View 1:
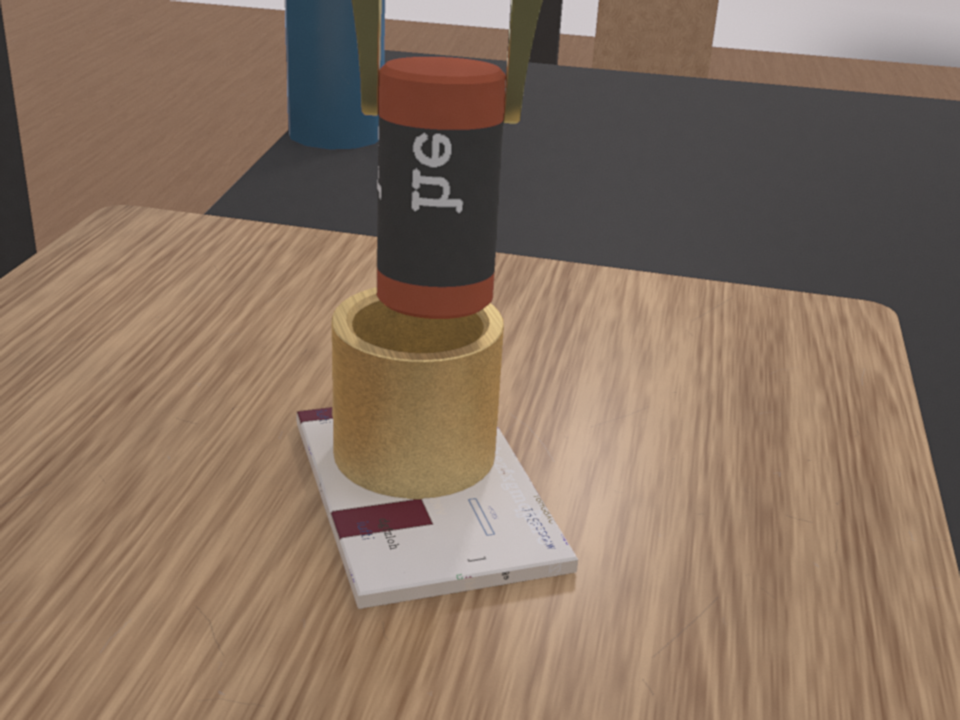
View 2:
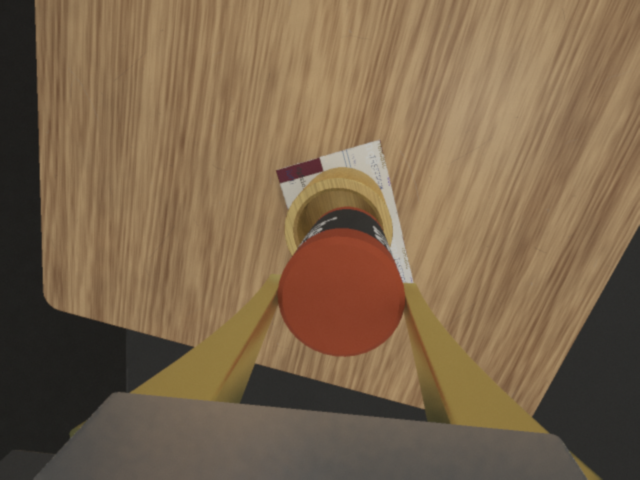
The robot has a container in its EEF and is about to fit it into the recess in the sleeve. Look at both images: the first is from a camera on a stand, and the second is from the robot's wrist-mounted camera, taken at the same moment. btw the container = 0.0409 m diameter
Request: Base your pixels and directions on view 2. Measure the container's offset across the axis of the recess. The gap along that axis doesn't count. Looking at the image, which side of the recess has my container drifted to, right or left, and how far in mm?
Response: Right, 6.0 mm
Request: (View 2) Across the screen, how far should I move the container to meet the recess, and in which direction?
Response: 6.0 mm to the left
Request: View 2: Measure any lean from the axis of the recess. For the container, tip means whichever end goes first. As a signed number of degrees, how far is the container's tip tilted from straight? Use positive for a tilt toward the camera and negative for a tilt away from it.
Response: -5°
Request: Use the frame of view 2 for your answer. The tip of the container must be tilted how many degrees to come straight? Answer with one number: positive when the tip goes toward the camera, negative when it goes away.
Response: +5°
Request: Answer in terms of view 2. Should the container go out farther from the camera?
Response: No
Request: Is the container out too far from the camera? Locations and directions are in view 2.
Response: Yes
